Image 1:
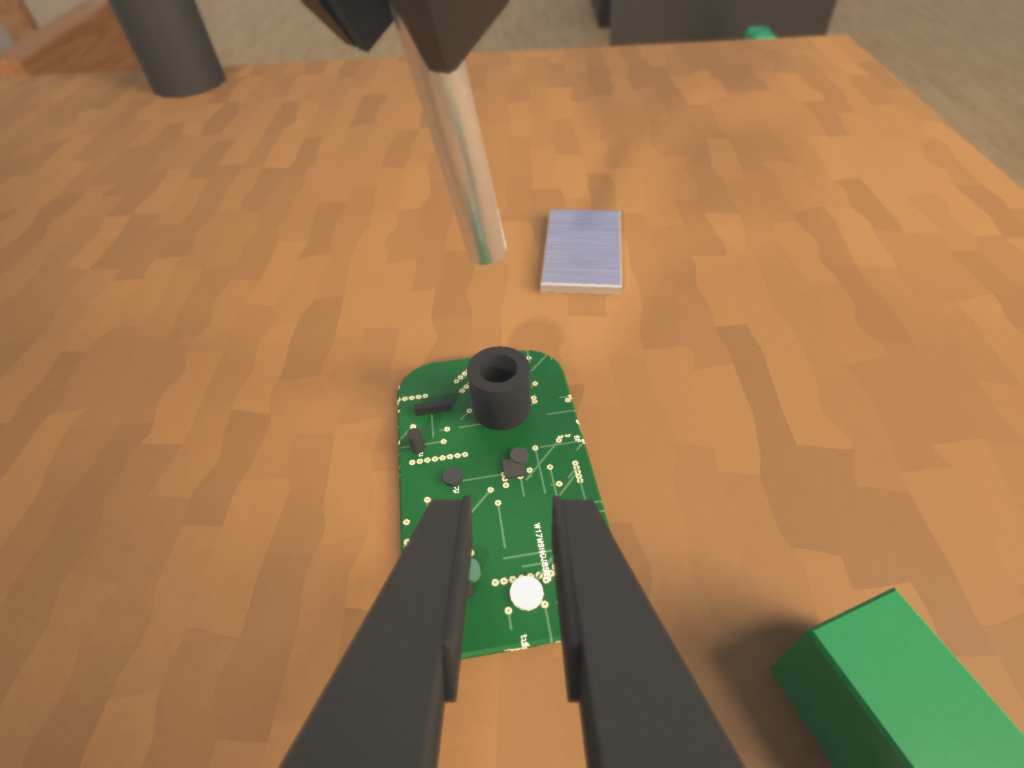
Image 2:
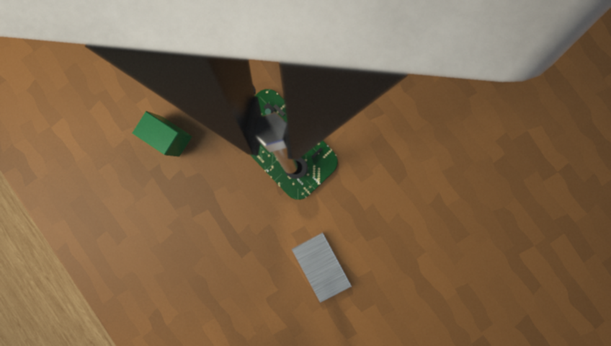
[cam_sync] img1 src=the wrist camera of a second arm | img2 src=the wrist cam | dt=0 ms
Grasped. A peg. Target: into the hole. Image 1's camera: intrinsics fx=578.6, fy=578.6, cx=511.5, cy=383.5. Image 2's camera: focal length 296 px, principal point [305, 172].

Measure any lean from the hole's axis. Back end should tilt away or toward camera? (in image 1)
away

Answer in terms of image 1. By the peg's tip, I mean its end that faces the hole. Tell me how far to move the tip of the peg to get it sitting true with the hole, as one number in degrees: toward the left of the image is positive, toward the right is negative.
7°

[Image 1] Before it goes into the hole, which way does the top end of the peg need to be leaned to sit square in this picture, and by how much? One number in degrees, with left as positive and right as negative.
-7°
